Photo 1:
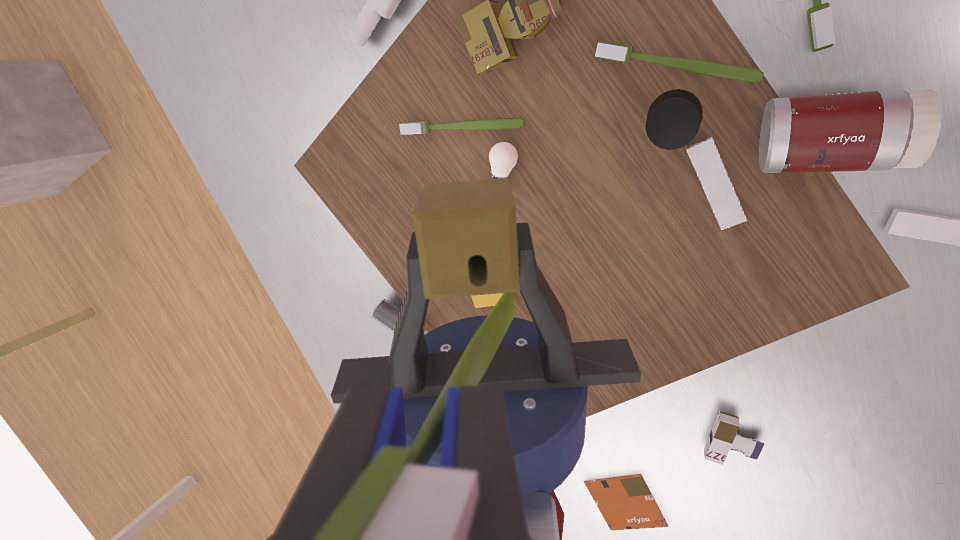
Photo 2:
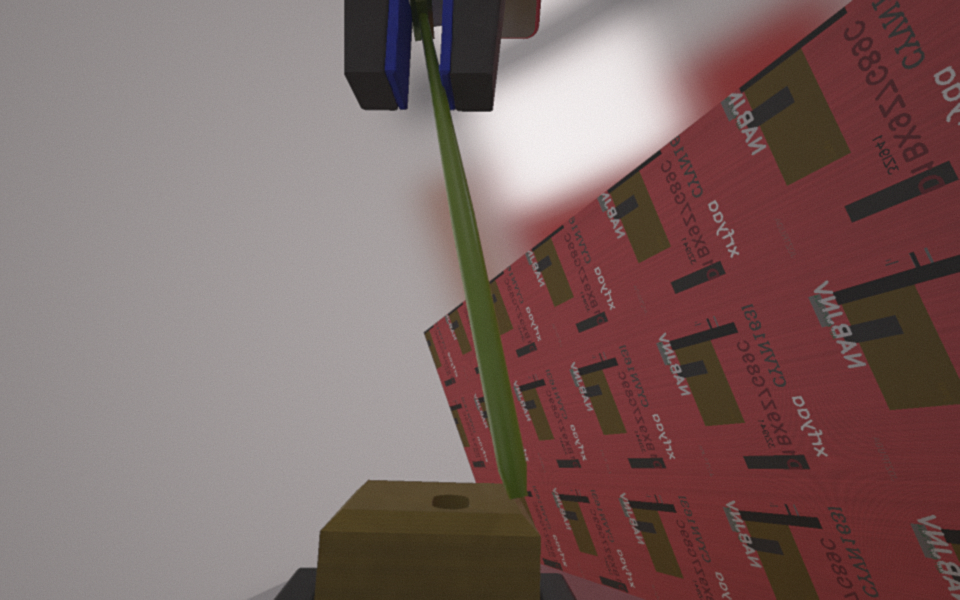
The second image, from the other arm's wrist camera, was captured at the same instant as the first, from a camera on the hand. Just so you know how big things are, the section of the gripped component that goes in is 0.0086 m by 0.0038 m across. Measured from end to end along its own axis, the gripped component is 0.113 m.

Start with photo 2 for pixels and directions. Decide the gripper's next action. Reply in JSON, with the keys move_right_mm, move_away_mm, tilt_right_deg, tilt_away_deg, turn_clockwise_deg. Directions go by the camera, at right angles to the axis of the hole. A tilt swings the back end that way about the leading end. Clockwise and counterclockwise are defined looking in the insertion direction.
{"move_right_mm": -9.9, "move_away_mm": 9.4, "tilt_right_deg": 13, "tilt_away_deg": -11, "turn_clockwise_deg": -1}

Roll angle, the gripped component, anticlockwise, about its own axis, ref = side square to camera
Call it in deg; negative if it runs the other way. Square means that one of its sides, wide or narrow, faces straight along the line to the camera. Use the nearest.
5

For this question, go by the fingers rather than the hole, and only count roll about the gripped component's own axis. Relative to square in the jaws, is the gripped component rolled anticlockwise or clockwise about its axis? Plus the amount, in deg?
Anticlockwise, 3°
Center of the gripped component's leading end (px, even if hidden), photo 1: (510, 301)
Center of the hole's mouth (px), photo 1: (477, 270)
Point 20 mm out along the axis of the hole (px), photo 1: (477, 300)
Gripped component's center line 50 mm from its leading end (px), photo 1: (471, 367)
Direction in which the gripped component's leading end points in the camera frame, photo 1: [0.23, -0.21, 0.95]
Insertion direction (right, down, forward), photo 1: [0.00, -0.39, 0.92]
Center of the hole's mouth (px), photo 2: (450, 501)
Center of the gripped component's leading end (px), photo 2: (518, 497)
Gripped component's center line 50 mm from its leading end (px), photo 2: (456, 188)
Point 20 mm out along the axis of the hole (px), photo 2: (456, 372)
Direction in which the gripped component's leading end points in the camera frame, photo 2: [0.18, 0.93, -0.32]
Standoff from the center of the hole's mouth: 2.8 mm
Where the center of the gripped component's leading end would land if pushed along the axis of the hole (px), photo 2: (517, 518)
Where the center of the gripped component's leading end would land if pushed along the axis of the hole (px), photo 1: (510, 297)

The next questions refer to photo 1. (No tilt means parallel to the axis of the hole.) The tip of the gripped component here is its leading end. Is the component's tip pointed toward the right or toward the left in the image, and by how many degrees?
Toward the right, 12°

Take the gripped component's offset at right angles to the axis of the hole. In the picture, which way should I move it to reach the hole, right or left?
left

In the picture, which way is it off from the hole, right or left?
right
